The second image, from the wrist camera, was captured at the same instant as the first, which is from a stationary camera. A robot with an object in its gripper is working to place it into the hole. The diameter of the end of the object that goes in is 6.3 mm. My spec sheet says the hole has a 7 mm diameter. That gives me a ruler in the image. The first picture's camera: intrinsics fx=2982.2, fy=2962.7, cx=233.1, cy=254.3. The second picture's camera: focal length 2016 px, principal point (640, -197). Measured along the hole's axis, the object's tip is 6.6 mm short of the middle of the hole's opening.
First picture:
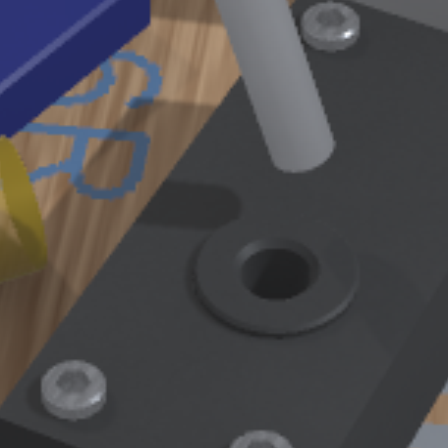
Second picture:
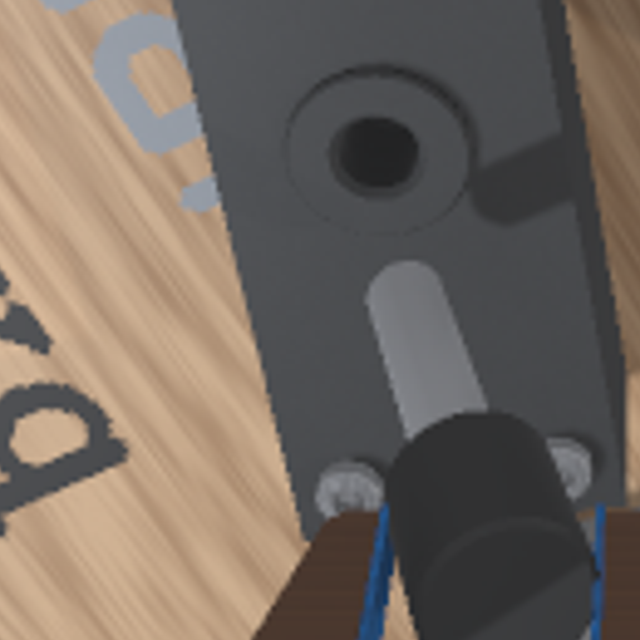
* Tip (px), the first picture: (305, 157)
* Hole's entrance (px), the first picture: (276, 268)
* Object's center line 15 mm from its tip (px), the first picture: (264, 39)
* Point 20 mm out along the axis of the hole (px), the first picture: (278, 119)
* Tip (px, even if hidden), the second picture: (403, 290)
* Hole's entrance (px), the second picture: (377, 157)
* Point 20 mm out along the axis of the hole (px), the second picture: (345, 293)
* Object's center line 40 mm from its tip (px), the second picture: (501, 584)
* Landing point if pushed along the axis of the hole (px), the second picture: (411, 245)
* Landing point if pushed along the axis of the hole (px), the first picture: (303, 205)

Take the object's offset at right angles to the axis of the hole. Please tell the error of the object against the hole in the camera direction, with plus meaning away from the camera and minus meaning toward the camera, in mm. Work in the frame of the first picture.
+9 mm

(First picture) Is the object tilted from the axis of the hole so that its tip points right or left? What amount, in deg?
Right, 16.0 degrees

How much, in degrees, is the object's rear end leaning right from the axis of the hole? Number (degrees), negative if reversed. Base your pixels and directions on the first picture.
-16.0

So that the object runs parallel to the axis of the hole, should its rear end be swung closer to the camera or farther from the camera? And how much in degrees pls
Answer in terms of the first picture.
Closer, 4.2 degrees

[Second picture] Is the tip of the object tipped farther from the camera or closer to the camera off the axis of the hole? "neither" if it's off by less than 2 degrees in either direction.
Farther
